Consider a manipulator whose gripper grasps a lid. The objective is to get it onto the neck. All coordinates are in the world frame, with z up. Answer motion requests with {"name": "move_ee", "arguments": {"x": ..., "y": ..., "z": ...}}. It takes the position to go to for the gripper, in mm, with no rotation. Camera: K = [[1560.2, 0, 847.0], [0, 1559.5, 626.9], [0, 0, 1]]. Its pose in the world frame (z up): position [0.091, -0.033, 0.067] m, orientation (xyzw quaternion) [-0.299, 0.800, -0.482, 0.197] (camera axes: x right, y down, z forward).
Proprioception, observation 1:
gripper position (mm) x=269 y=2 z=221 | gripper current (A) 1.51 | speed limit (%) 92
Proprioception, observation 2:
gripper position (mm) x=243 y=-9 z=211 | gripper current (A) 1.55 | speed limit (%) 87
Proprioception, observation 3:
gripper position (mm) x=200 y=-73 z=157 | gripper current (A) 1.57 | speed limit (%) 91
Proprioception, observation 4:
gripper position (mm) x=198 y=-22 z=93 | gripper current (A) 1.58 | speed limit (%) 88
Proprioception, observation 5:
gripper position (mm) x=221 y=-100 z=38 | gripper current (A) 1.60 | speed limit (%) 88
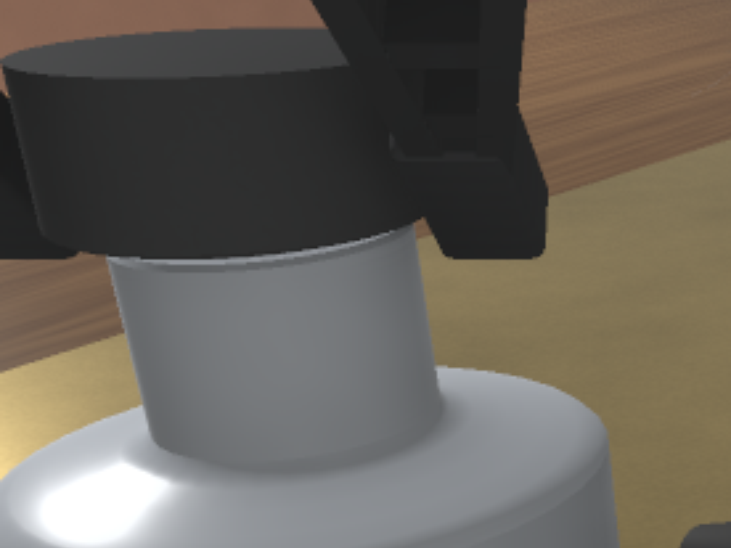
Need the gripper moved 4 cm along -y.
{"name": "move_ee", "arguments": {"x": 221, "y": -140, "z": 38}}
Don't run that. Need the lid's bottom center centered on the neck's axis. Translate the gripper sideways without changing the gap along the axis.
{"name": "move_ee", "arguments": {"x": 221, "y": -101, "z": 38}}
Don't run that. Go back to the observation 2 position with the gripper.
{"name": "move_ee", "arguments": {"x": 243, "y": -9, "z": 211}}
